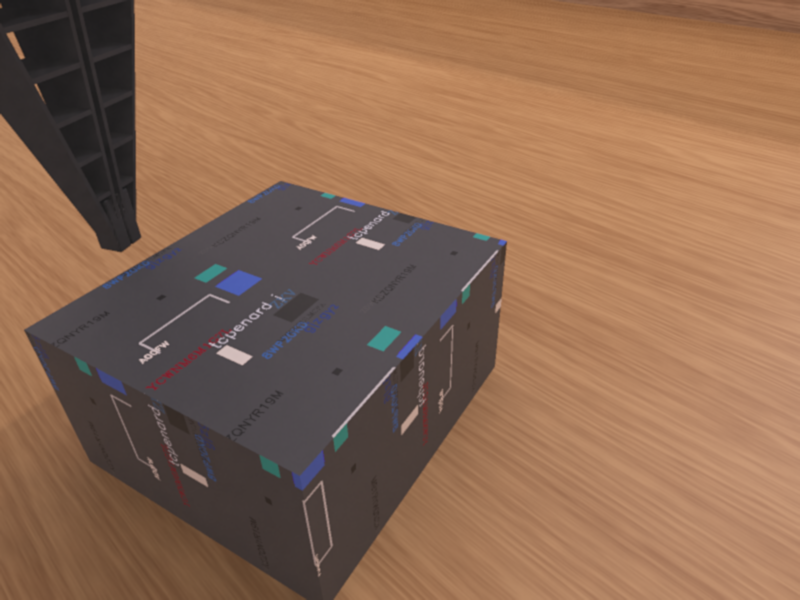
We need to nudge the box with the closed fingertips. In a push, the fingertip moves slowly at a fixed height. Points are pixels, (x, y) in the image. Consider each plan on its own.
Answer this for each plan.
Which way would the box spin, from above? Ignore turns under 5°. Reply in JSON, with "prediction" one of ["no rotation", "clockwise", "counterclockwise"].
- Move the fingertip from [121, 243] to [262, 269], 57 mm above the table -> {"prediction": "clockwise"}
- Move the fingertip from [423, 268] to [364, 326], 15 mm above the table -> {"prediction": "no rotation"}
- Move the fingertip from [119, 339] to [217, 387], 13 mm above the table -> {"prediction": "counterclockwise"}
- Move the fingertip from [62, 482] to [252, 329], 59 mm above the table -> {"prediction": "no rotation"}
